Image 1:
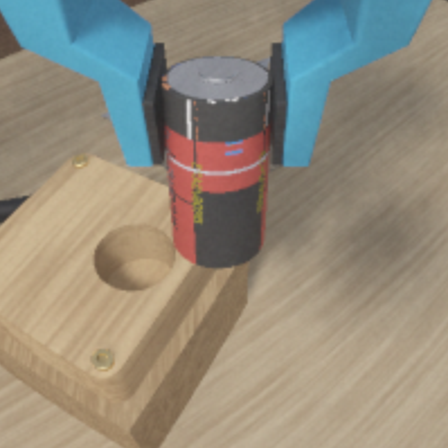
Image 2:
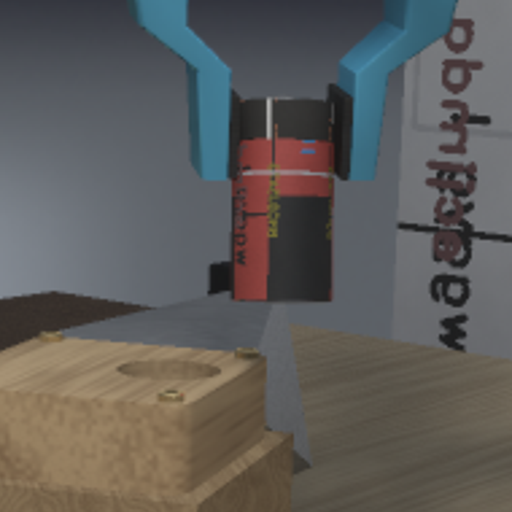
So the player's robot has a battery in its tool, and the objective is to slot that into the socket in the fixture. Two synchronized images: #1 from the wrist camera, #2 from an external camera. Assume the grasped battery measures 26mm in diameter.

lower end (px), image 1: (218,237)
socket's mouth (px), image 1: (134,256)
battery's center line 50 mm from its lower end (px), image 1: (217,76)
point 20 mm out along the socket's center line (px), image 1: (124,216)
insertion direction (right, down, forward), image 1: [-0.01, 0.79, 0.61]
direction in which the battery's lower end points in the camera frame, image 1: [-0.02, 0.88, 0.47]
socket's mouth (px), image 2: (168,369)
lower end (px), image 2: (281,302)
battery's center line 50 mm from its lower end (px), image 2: (283,103)
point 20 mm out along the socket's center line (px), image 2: (170,292)
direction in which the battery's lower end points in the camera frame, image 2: [-0.01, 1.00, 0.10]
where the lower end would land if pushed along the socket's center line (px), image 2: (278,373)
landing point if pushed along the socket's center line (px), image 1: (220,272)
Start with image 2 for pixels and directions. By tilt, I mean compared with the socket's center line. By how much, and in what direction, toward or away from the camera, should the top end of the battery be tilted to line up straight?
10° toward the camera
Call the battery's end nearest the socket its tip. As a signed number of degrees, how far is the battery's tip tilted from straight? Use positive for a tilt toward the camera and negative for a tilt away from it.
+10°
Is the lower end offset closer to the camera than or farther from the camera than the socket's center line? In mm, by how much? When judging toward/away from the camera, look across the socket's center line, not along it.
closer, 1.2 mm
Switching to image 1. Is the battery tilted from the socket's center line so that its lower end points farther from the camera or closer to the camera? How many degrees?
closer, 10 degrees
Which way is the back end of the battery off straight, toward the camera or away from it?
Away from the camera, by 10°.
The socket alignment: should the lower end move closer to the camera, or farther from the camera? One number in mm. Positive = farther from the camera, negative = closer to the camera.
11.1
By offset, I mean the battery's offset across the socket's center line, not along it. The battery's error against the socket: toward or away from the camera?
Toward
